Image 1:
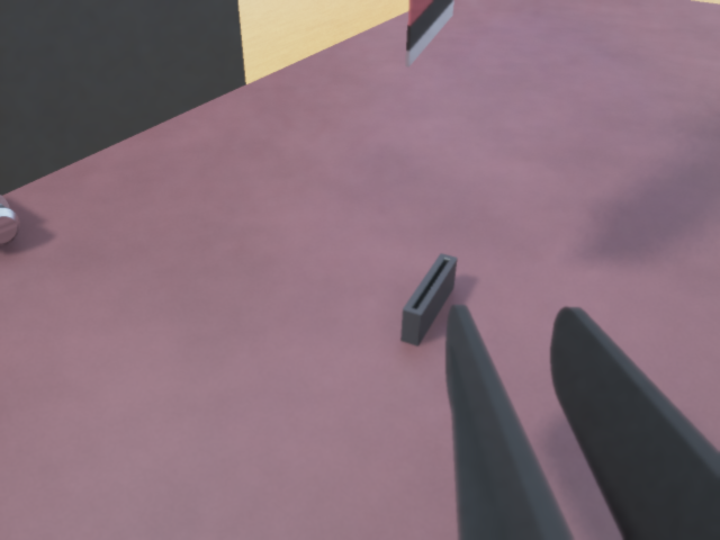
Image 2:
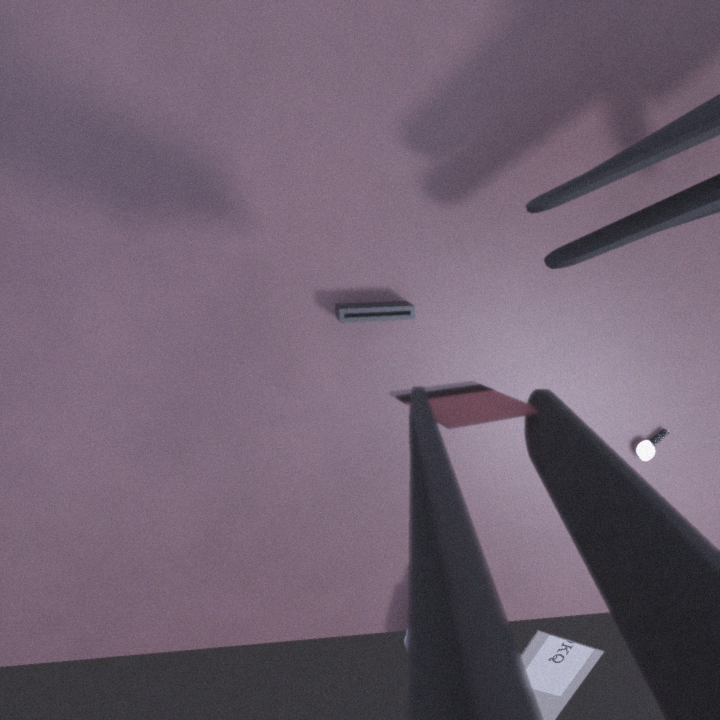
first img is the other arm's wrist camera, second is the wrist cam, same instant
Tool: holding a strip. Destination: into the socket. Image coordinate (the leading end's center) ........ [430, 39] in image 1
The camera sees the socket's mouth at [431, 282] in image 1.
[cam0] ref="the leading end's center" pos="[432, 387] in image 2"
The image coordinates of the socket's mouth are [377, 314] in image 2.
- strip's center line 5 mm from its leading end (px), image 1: [431, 19]
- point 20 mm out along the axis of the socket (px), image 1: [436, 225]
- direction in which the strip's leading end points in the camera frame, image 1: [0.01, 0.66, 0.75]
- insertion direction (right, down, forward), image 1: [-0.01, 0.81, 0.58]
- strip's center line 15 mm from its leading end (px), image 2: [462, 402]
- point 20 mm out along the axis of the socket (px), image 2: [389, 325]
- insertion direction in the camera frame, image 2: [-0.19, -0.29, 0.94]
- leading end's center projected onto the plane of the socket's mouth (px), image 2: [376, 328]
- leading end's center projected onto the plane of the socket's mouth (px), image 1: [412, 276]
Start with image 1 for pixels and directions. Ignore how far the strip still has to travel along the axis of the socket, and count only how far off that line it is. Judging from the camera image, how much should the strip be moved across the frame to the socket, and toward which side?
6 mm toward the right
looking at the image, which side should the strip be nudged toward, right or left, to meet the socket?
right
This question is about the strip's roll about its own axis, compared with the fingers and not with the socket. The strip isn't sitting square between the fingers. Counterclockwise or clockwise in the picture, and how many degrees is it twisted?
Counterclockwise, 2°
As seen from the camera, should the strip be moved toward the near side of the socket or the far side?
near
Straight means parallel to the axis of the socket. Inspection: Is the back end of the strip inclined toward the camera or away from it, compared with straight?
The back end is inclined 13° toward the camera.
